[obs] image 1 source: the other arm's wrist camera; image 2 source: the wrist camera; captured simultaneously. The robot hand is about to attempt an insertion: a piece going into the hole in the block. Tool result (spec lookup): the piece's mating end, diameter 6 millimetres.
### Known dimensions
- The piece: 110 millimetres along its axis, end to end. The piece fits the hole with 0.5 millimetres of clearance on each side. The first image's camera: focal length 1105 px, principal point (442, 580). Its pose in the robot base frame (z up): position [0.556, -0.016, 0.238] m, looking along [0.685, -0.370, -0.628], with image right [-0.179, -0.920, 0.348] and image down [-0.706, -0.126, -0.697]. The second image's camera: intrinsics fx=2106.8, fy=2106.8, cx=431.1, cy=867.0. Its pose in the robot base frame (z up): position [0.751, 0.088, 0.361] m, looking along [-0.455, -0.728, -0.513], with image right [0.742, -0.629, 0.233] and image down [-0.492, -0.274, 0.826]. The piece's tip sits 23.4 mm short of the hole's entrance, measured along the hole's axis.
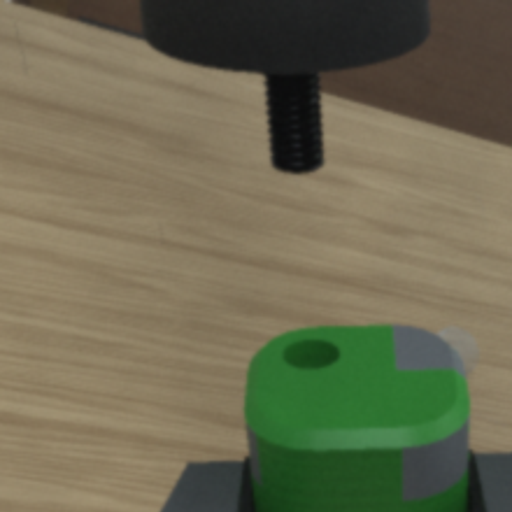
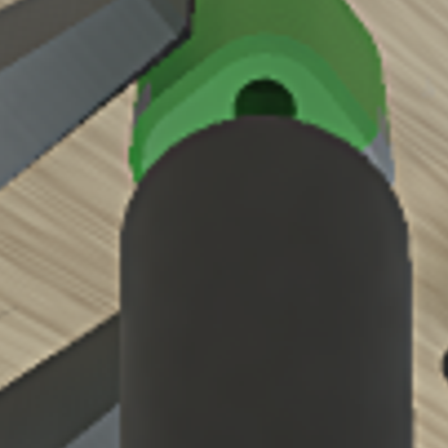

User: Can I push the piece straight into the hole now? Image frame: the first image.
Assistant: Yes. It's lined up and straight, so guide it straight in.
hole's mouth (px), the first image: (311, 354)
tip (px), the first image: (297, 164)
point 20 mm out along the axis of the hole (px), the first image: (300, 195)
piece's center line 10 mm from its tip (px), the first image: (291, 67)
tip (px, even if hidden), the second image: (265, 199)
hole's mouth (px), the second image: (265, 109)
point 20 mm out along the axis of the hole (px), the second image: (265, 185)
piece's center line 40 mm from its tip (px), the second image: (267, 390)
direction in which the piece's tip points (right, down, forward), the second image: [-0.06, -0.66, 0.75]
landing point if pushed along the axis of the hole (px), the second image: (265, 109)
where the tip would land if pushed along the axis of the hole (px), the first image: (311, 354)
